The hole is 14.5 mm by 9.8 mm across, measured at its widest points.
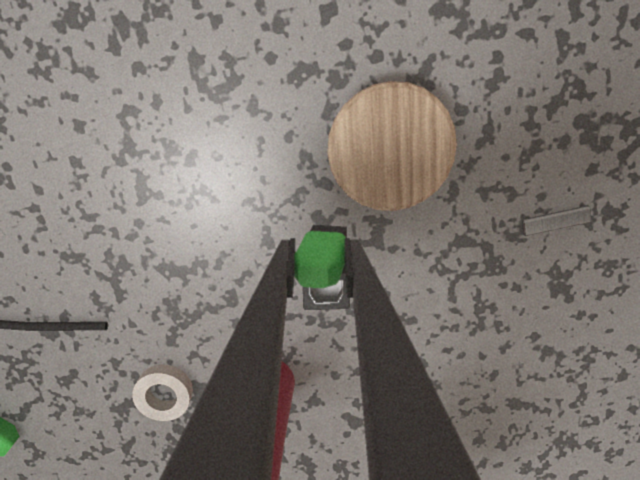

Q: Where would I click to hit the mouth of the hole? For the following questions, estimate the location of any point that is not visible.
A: (326,292)
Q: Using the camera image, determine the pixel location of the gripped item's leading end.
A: (330,235)
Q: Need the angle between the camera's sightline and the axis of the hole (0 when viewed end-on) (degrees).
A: 15
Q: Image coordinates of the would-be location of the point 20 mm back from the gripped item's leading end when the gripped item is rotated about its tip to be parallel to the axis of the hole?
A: (331,243)
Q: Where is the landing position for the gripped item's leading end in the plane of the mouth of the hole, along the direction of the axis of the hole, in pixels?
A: (329,228)
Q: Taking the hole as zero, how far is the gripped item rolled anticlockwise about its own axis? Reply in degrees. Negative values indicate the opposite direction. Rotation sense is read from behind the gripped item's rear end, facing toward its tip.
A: -2
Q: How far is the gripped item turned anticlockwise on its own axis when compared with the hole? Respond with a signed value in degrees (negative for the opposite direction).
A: -2
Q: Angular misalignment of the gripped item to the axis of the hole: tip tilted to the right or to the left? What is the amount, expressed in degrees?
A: 11 degrees right
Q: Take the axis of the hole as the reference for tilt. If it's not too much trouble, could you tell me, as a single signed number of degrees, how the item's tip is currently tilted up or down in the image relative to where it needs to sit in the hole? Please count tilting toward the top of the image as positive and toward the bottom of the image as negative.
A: +17°
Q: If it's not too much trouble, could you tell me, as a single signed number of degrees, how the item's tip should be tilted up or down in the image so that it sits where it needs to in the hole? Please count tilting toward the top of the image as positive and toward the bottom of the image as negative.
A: -17°
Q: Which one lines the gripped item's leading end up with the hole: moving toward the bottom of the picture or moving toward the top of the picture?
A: down
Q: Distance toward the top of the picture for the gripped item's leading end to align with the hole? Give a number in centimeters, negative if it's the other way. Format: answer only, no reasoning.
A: -2.88
